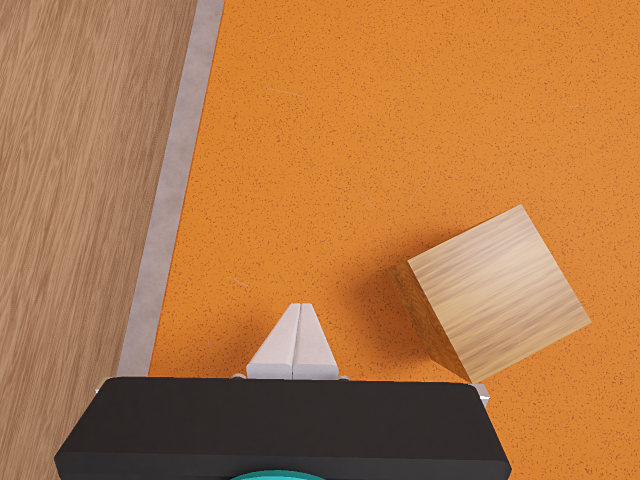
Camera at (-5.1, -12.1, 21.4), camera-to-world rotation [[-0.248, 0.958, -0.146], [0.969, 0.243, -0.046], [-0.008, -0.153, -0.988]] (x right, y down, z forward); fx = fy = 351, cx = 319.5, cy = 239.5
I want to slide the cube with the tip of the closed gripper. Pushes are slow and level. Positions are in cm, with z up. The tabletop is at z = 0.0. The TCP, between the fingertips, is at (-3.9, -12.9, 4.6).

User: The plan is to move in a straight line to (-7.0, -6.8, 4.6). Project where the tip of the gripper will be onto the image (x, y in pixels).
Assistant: (440, 283)

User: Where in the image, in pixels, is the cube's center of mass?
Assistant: (470, 291)

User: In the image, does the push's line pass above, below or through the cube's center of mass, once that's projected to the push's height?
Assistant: Above it

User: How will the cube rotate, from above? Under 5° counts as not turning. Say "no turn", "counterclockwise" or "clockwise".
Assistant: clockwise

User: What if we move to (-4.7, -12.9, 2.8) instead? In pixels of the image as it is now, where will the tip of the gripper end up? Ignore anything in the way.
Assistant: (306, 298)

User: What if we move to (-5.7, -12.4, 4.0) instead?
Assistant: (320, 280)

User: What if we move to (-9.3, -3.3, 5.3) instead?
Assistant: (530, 251)
